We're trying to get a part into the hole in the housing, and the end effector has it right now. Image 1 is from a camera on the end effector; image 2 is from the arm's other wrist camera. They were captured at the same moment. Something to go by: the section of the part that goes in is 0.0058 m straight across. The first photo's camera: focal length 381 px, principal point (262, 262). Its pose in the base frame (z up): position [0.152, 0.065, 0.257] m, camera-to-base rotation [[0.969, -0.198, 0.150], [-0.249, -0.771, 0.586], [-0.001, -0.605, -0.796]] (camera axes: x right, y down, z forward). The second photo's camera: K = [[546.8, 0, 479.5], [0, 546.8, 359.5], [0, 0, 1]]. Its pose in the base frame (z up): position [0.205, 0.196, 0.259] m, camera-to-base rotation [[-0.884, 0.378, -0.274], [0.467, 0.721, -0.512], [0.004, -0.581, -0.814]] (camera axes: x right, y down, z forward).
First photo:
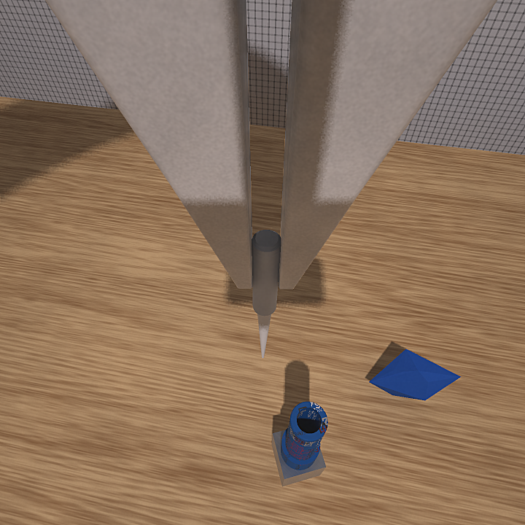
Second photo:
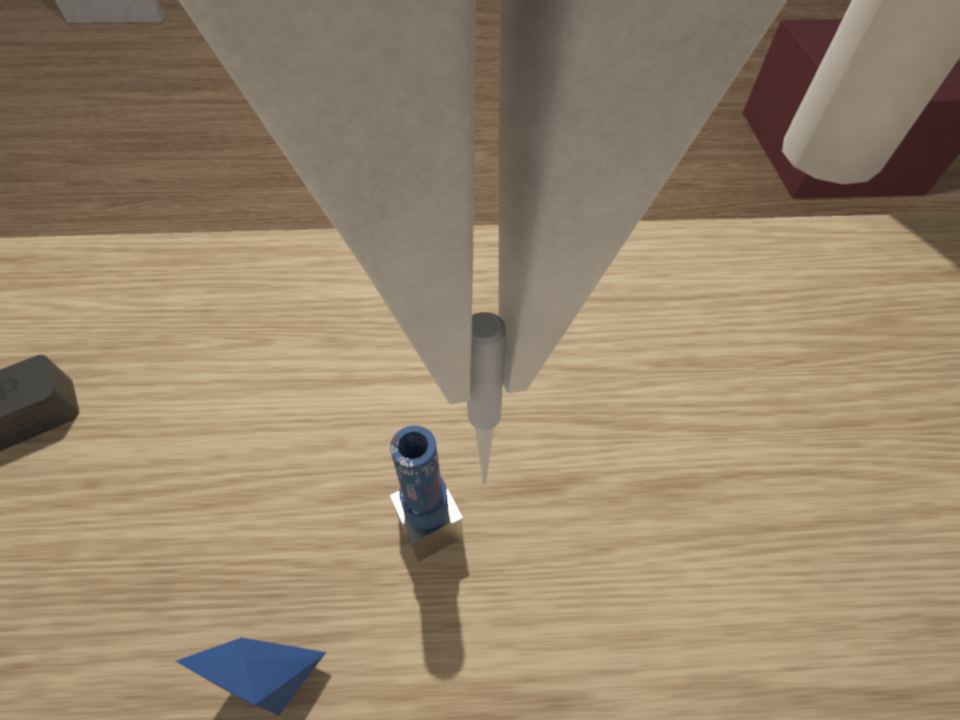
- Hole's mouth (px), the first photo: (309, 420)
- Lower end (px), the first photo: (262, 356)
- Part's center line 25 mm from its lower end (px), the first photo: (263, 331)
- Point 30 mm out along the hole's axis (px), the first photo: (316, 398)
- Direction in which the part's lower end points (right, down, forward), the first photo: [-0.01, 0.61, 0.79]
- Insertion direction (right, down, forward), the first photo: [0.00, 0.60, 0.80]
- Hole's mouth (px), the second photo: (413, 445)
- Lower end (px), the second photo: (484, 482)
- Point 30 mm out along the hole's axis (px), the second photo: (403, 402)
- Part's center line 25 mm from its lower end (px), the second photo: (484, 448)
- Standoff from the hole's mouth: 11.8 mm
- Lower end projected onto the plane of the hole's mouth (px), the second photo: (484, 496)
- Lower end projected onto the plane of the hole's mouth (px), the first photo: (262, 366)
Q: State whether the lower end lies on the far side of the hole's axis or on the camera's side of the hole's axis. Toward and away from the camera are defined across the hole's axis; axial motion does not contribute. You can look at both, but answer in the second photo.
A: Camera's side
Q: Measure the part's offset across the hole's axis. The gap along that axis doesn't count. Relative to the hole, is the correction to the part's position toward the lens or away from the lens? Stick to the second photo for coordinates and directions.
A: Away from the lens
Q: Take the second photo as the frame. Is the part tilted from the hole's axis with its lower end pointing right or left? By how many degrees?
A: 1° right
